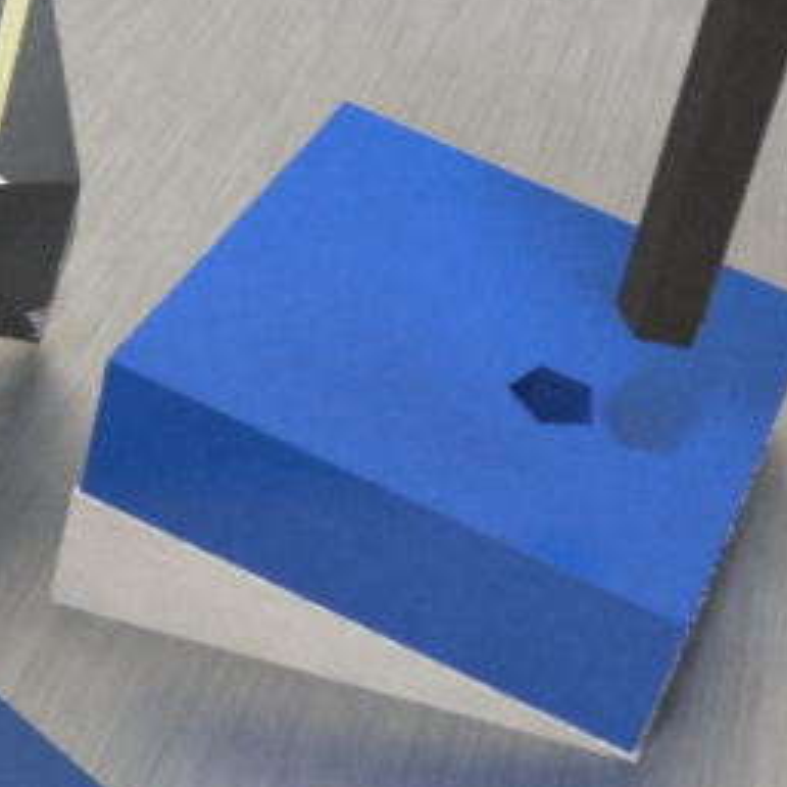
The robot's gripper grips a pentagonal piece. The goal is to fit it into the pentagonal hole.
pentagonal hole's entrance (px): (554, 397)
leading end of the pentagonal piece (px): (659, 322)
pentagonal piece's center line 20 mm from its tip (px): (716, 144)
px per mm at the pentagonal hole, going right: 10.0
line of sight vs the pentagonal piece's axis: 57°
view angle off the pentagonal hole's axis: 52°
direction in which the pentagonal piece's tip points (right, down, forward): [-0.21, 0.83, 0.51]
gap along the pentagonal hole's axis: 16 mm
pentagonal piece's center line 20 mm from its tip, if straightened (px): (726, 151)
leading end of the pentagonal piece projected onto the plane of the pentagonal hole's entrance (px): (610, 448)

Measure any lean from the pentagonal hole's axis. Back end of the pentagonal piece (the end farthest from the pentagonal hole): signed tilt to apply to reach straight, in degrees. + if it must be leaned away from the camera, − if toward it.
-2°

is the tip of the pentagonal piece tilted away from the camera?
no

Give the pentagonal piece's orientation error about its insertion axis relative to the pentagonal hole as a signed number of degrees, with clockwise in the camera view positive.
17°

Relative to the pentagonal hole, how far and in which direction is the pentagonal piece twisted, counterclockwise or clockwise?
It's twisted 17° clockwise.

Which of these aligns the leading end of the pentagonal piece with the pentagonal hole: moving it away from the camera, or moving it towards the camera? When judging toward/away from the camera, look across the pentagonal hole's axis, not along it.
away

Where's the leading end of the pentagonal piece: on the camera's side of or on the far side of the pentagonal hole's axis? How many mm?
4 mm to the camera's side
